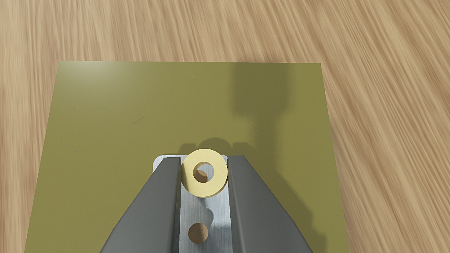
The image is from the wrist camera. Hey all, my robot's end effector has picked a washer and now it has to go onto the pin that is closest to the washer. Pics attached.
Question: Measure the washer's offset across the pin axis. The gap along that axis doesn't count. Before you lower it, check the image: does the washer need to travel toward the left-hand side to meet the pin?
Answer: Yes

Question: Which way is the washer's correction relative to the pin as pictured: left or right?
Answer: Left

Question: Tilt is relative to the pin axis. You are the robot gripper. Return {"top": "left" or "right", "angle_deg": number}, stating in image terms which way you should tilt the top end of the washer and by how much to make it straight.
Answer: {"top": "right", "angle_deg": 9}

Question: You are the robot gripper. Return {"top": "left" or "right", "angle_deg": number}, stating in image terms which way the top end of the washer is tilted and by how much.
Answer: {"top": "left", "angle_deg": 9}

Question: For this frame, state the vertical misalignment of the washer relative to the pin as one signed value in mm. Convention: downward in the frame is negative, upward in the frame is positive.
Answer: +1.5 mm

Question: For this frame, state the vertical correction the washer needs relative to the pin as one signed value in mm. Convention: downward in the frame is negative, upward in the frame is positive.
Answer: -1.5 mm
